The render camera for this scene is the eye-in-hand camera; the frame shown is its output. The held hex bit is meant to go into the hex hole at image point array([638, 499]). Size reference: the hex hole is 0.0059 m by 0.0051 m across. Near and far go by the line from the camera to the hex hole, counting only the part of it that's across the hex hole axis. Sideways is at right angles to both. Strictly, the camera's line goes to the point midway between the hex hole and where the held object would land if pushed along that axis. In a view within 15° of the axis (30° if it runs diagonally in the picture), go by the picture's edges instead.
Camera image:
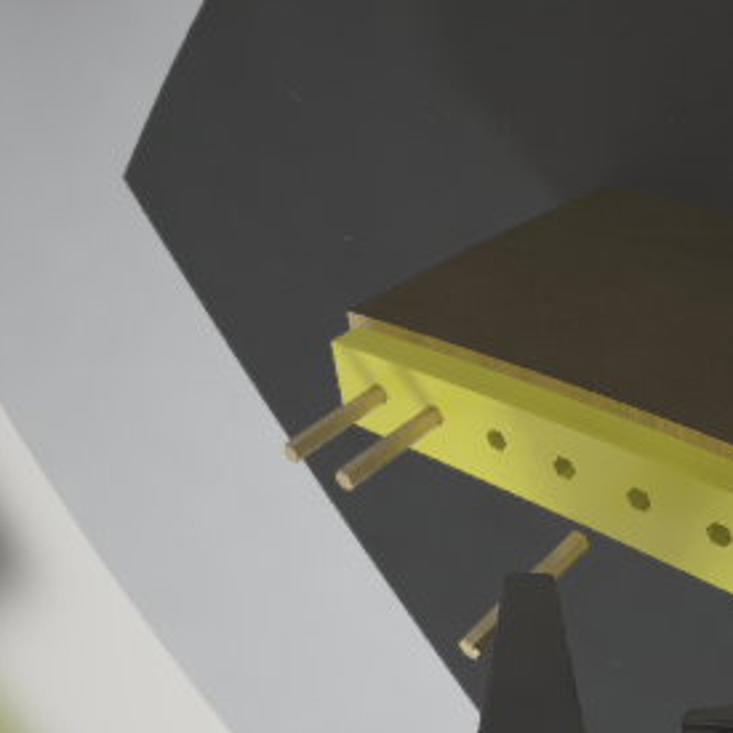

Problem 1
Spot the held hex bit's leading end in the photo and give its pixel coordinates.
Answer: [580, 539]
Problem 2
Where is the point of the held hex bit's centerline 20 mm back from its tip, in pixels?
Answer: [519, 599]
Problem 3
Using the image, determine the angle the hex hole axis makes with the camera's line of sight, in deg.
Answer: 47
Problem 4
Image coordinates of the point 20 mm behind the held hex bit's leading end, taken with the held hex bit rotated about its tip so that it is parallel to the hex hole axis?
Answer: [521, 597]
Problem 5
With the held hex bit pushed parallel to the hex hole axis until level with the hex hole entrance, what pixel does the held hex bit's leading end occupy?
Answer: [597, 522]
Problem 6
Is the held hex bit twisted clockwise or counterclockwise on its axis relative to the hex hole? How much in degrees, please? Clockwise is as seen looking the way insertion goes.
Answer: Can't tell exactly from this view: somewhere between 12° clockwise and 23° counterclockwise. A closer look or another angle would help.
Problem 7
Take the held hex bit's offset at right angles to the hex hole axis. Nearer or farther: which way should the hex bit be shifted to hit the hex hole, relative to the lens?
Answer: Nearer
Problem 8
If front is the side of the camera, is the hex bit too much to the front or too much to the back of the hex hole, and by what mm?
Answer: Too much to the back, 14 mm.
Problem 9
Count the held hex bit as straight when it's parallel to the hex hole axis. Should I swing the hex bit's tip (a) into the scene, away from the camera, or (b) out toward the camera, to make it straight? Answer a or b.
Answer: a
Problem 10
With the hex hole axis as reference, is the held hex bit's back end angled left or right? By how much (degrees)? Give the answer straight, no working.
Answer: 0°
